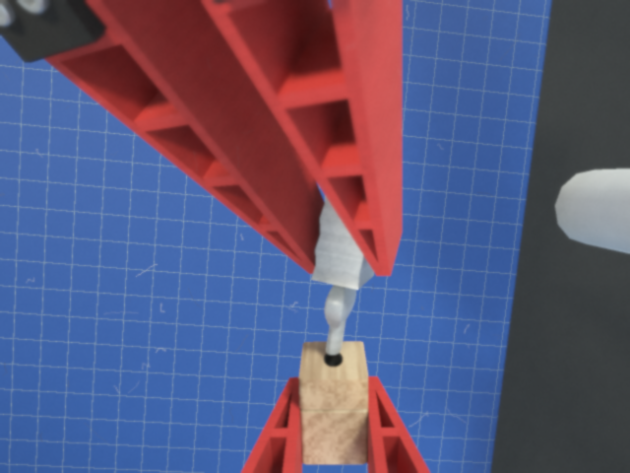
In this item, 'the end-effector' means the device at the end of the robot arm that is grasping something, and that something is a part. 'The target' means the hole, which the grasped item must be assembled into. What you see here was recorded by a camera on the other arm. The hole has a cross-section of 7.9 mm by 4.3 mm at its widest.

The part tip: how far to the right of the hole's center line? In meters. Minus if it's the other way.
0.0001
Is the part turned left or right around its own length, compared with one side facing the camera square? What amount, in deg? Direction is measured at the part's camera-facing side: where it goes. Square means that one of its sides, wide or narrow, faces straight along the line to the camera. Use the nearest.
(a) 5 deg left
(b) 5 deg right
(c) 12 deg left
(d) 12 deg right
c
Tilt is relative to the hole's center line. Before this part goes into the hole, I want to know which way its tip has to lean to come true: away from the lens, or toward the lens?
Away from the lens
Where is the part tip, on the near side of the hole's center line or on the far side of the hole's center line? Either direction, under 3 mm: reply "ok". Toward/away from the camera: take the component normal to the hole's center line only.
ok
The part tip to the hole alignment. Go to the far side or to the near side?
near side
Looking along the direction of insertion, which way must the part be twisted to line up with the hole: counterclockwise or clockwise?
counterclockwise
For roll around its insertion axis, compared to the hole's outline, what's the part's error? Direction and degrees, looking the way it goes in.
Clockwise 16°
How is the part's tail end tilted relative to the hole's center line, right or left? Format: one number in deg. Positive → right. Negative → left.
9
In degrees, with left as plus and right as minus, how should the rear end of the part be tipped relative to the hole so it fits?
+9°
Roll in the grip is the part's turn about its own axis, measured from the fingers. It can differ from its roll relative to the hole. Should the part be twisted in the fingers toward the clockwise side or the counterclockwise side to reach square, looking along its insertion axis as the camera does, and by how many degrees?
the clockwise side, 11 degrees
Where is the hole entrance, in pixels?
(333,358)
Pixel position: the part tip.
(333,350)
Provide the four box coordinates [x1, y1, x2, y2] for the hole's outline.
[325, 351, 341, 366]
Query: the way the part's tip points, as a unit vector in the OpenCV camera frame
[-0.14, 0.98, 0.13]
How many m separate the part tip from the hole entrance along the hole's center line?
0.0013 m
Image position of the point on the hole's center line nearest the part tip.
(333,354)
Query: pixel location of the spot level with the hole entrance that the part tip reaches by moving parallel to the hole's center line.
(333,354)
